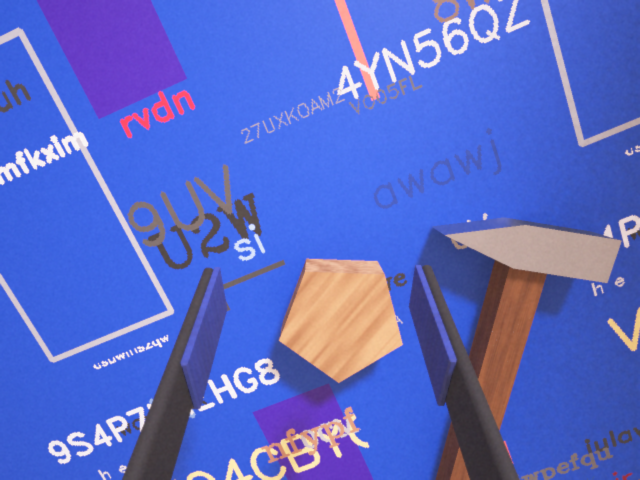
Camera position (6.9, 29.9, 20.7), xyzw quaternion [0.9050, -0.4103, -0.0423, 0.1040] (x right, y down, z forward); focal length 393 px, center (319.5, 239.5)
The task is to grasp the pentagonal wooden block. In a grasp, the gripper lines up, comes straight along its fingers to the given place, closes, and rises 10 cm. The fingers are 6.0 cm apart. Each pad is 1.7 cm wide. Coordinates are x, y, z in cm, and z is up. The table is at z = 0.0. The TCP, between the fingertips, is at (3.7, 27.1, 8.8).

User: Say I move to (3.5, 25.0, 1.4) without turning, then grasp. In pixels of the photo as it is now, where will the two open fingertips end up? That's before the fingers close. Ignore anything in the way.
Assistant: (287, 267) and (404, 265)

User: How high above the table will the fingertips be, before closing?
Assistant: 1.4 cm

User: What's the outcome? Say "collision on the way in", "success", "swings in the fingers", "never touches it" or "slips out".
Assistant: success

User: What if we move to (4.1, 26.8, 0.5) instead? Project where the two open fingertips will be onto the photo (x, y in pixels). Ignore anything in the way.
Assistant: (268, 232) and (382, 231)

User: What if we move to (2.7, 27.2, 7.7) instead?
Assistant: (210, 296) and (381, 294)
